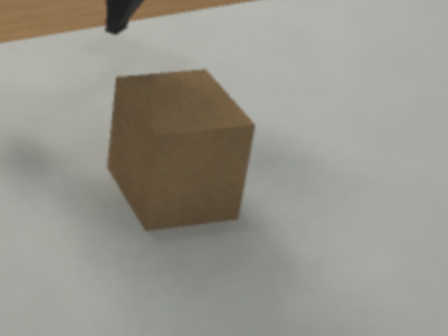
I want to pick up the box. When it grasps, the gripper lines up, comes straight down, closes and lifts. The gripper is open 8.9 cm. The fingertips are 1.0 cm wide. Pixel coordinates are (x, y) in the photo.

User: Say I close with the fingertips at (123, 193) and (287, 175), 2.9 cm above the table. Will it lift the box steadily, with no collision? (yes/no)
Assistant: yes
